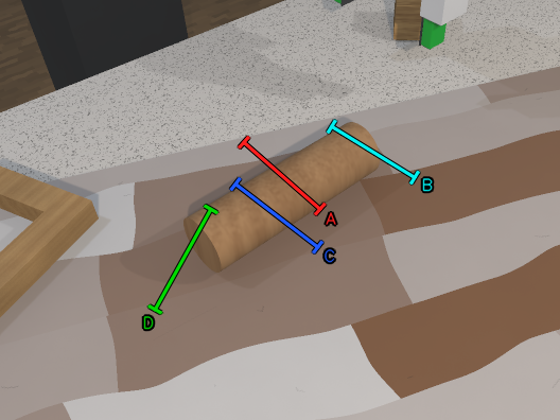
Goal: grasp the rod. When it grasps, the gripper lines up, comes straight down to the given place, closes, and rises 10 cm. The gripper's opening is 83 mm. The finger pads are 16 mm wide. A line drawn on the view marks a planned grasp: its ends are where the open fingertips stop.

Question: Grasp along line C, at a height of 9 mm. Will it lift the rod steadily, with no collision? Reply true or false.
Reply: true
